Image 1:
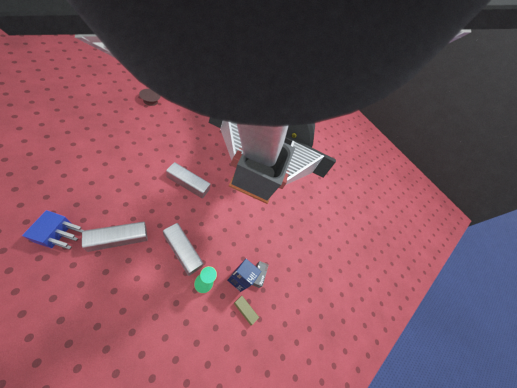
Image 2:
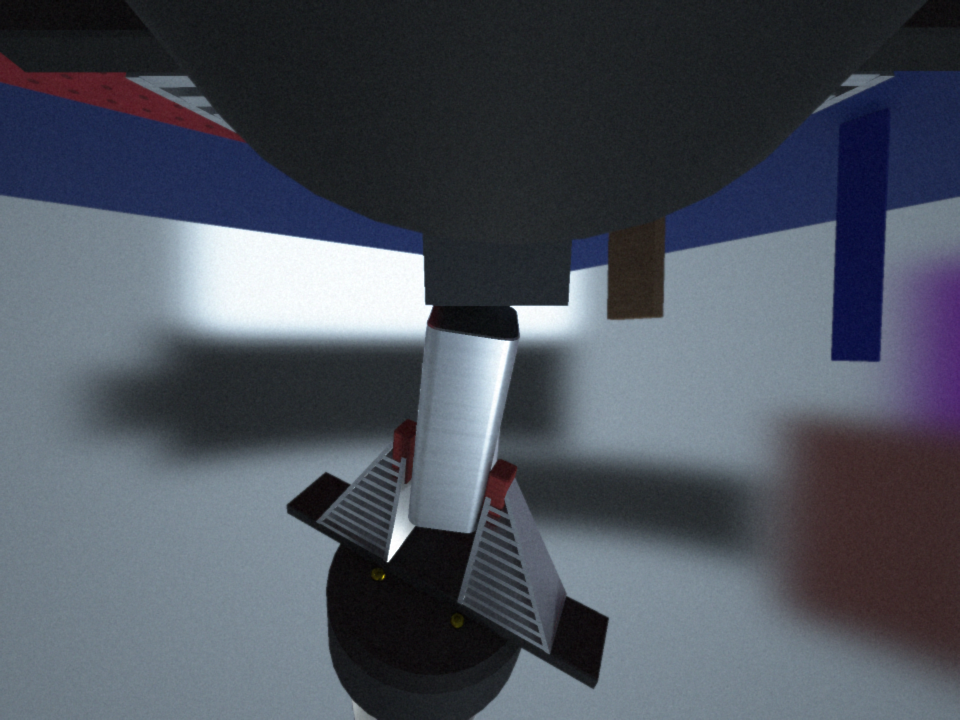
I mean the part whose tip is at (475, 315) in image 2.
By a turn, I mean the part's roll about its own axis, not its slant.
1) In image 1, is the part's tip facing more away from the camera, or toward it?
away
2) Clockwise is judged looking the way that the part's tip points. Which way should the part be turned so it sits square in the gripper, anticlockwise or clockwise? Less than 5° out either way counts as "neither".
anticlockwise
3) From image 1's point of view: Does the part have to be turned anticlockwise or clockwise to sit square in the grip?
anticlockwise
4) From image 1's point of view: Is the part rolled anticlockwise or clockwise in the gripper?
clockwise
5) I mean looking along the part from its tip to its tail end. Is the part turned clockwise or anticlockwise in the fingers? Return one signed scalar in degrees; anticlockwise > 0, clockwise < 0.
23
